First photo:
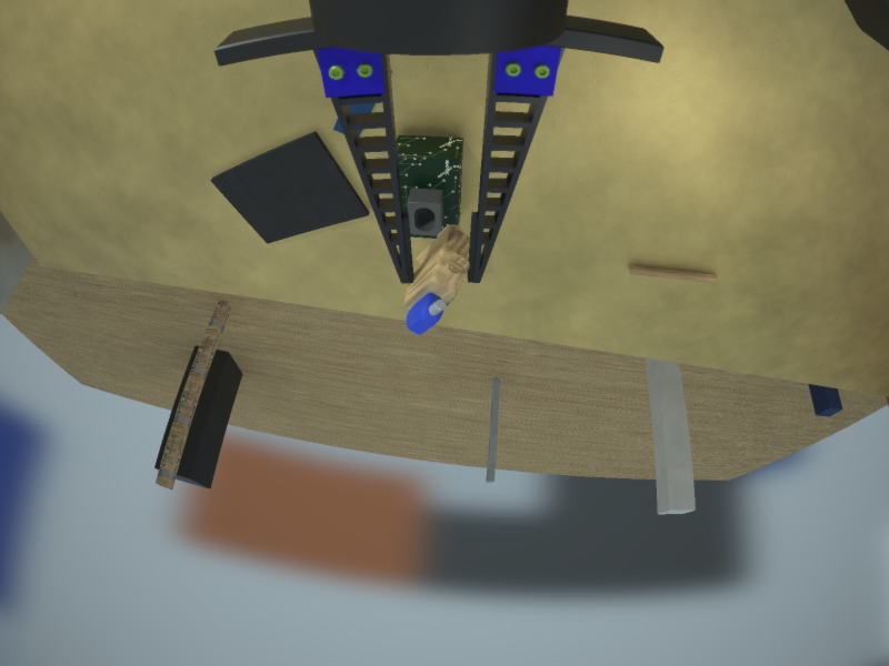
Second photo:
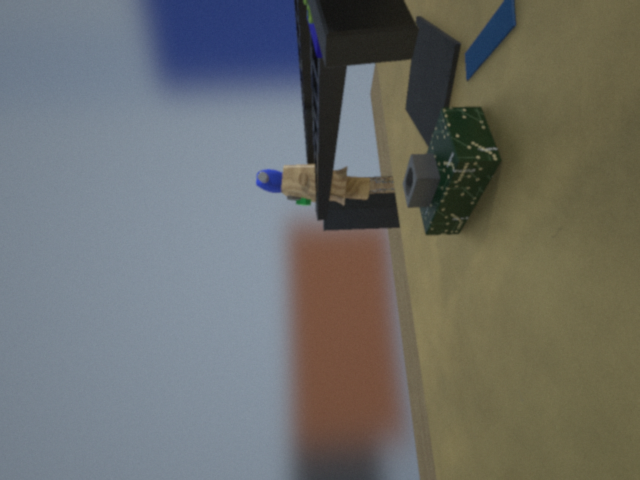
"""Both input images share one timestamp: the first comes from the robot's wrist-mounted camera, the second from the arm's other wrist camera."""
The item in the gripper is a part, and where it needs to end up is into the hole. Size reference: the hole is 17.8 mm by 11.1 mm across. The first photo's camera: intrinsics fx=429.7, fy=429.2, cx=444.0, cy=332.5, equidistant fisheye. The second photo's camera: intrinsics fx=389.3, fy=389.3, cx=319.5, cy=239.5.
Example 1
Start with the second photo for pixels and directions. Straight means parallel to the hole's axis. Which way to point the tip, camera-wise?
Away from the camera.
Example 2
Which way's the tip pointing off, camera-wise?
Toward the camera.
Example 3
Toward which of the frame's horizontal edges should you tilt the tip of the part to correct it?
Toward the top edge
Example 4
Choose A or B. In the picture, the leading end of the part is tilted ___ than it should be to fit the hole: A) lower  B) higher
A
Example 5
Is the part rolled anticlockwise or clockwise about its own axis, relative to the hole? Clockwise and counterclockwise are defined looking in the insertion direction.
clockwise
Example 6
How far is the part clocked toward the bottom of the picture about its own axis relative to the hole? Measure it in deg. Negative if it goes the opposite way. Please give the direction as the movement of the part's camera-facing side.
32
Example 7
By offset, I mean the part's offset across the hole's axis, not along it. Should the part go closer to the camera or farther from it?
Farther
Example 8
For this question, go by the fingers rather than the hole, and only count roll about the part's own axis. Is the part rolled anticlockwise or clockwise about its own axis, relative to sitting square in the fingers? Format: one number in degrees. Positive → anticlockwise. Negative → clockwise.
-32
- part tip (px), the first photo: x=450, y=235
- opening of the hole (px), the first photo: x=424, y=220
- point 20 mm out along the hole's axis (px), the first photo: x=419, y=247
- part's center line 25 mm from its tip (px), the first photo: x=437, y=275
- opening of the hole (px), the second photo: x=409, y=181
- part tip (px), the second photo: x=368, y=188
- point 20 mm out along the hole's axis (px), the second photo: x=371, y=183
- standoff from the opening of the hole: 25.2 mm
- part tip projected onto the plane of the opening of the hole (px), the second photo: x=421, y=187
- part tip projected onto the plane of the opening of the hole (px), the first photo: x=455, y=200
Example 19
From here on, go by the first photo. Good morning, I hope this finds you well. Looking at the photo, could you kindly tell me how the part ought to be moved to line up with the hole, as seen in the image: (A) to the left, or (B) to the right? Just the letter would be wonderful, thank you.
A
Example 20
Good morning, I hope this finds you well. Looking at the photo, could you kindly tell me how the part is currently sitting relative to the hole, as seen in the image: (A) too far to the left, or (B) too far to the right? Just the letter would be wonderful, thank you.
B
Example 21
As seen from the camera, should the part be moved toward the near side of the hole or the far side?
far
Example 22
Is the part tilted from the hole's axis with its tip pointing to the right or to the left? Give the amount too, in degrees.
right, 8°
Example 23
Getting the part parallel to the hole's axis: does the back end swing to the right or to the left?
right
